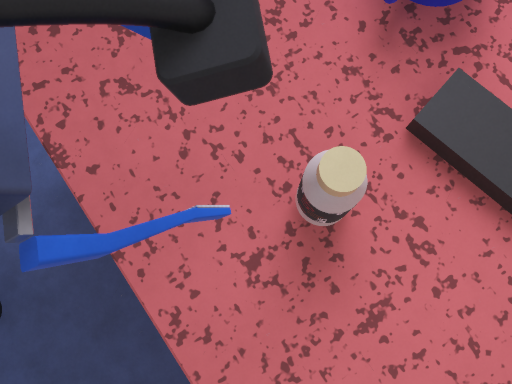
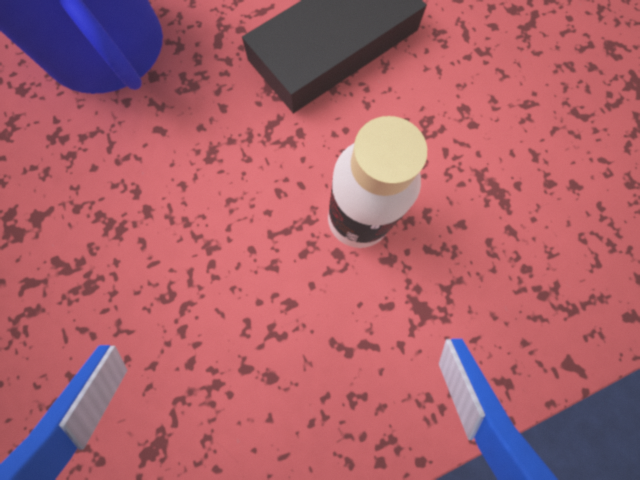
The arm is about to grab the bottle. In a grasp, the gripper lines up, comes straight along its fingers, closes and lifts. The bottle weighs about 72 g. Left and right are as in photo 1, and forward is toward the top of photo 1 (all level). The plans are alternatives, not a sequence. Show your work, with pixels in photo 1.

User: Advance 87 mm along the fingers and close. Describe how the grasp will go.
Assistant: Open fingertips: (285, 75) and (315, 207)
Their height above the table: 34 mm
Way in: a finger hits the bottle at (309, 205).
Answer: A finger hits the bottle on the way in.

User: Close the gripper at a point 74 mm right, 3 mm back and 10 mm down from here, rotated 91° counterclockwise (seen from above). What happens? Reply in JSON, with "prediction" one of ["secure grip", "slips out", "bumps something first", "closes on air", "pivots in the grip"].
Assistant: Open fingertips: (249, 152) and (410, 120)
Their height above the table: 86 mm
Way in: clear.
The fingers overlap it by 12 mm from their tips.
They meet a corner or a slope.
That's too steep for friction to hold.
Answer: {"prediction": "slips out"}
